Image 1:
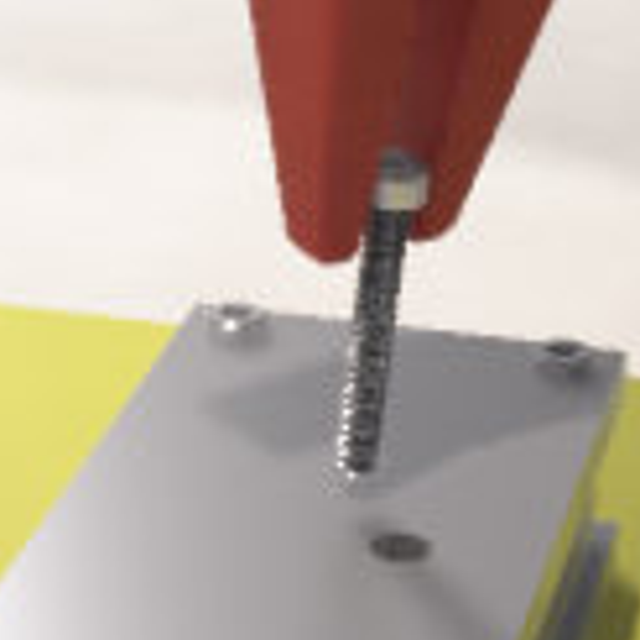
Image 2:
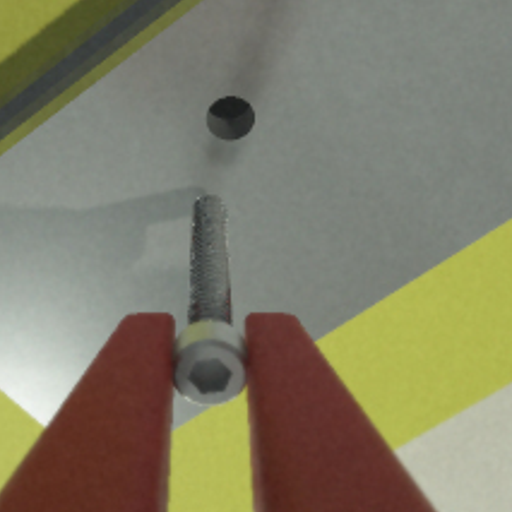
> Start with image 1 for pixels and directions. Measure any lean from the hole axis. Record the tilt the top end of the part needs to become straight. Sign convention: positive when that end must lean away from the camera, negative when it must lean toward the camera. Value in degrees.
4°
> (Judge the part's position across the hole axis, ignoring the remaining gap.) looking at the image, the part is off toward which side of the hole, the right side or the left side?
the left side
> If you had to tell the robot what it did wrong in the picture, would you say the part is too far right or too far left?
I'd say it's too far left.
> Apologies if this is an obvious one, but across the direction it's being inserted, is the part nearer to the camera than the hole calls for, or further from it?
further
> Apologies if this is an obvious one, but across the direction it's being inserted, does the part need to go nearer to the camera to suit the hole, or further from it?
nearer
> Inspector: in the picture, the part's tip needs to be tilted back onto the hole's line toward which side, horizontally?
Right
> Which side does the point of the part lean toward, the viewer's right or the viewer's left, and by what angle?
The viewer's left, 5°
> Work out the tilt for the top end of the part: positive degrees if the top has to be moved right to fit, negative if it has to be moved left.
-5°
